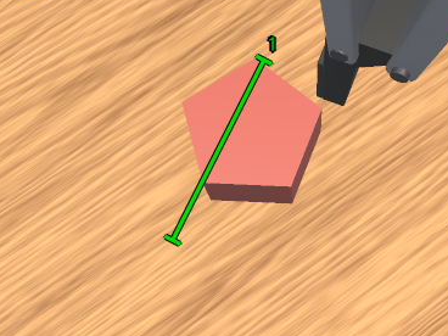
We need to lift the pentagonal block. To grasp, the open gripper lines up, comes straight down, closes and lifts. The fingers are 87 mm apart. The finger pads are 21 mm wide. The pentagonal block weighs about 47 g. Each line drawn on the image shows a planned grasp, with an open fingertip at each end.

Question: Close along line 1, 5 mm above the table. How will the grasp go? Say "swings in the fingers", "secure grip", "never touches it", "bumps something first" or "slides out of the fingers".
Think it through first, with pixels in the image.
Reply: Open fingertips: (172, 240) and (263, 60)
Way in: clear.
The fingers overlap it by 21 mm from their tips.
Width at the pads: 54 mm
Once gripped, the pads press on it head-on.
Weight: about 47 g
Center of mass: (252, 138), 13 mm horizontally from the middle of where it's gripped
The pads can hold that.
Answer: secure grip
